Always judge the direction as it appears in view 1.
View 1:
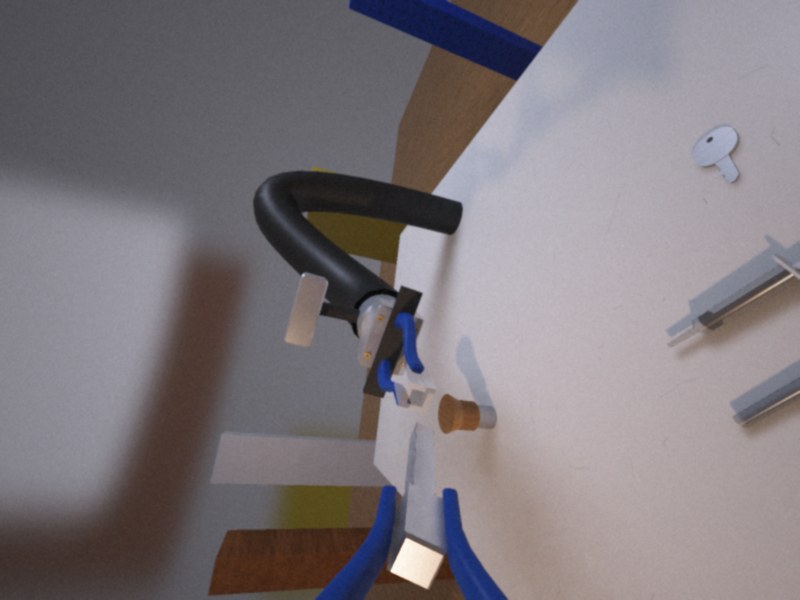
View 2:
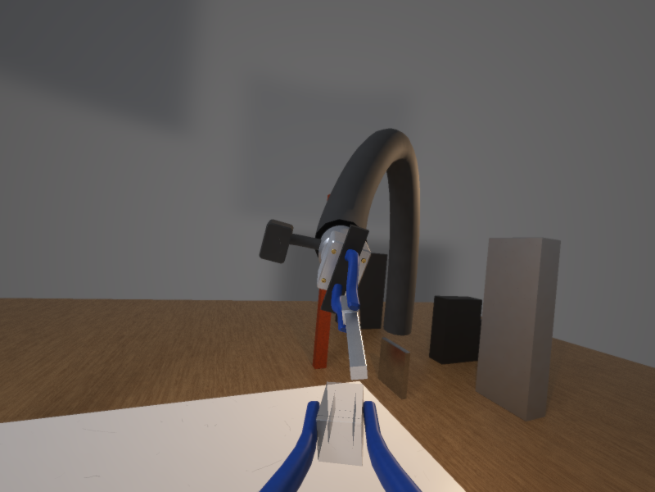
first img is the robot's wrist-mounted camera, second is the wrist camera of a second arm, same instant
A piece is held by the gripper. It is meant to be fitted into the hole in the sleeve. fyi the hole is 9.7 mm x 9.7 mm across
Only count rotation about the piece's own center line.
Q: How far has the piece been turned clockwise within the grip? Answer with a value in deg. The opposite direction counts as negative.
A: 24
